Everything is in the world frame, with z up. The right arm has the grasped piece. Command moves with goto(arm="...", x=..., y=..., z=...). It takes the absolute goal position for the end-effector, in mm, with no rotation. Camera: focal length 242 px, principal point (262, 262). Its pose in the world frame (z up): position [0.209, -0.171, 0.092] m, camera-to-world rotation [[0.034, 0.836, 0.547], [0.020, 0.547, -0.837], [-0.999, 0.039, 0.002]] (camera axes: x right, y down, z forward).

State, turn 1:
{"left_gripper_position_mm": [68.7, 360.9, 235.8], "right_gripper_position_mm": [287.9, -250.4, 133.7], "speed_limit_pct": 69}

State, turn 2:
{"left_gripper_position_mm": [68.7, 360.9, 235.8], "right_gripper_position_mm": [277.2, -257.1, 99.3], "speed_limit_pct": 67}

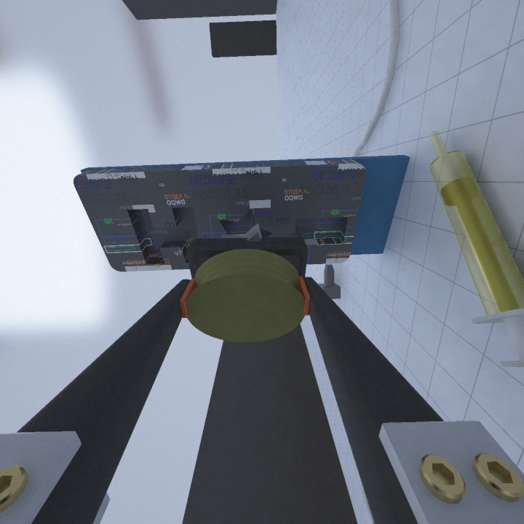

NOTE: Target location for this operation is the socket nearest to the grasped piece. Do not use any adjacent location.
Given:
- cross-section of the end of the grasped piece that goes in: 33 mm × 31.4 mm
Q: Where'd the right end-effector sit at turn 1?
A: [287.9, -250.4, 133.7]
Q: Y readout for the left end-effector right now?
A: 360.9 mm
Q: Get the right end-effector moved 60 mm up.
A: goto(arm="right", x=277.2, y=-257.1, z=159.3)
